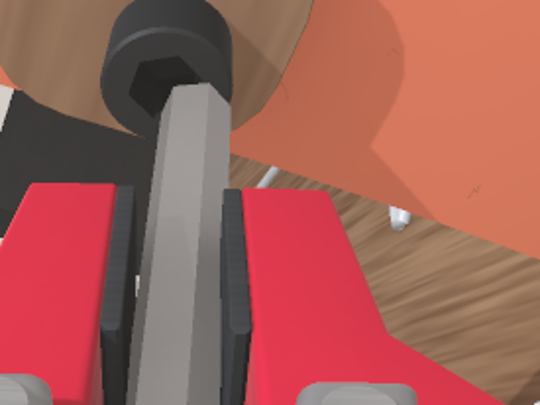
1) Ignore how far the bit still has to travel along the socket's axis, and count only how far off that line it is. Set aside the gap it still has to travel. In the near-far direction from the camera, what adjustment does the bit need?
Move it nearer the camera.
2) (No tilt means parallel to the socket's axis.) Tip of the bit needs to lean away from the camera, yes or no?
Yes
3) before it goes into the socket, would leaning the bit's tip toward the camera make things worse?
yes
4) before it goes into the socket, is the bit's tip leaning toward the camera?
yes
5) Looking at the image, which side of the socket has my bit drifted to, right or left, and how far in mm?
Right, 3.2 mm
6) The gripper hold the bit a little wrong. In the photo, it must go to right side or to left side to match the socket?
Left side
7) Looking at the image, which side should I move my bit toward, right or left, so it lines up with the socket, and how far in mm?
Left, 3.2 mm
